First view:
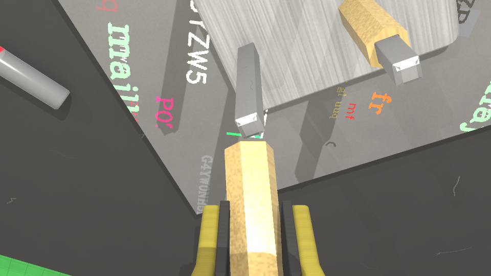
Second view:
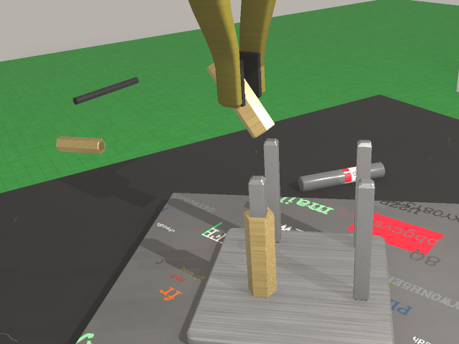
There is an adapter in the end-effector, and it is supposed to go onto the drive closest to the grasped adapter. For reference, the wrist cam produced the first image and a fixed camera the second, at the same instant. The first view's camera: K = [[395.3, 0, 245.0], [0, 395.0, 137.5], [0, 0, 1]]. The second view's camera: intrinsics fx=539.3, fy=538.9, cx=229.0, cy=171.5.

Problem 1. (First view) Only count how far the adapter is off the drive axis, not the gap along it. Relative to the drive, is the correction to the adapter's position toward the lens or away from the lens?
Toward the lens
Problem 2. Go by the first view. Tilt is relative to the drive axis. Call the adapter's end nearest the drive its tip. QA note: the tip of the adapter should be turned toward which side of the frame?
Right
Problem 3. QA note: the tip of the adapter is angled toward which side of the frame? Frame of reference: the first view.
Left
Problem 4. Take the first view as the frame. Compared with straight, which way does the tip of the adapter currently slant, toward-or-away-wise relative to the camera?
Toward the camera
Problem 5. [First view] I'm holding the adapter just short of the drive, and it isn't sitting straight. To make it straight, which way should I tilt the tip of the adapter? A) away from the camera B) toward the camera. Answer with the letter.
A
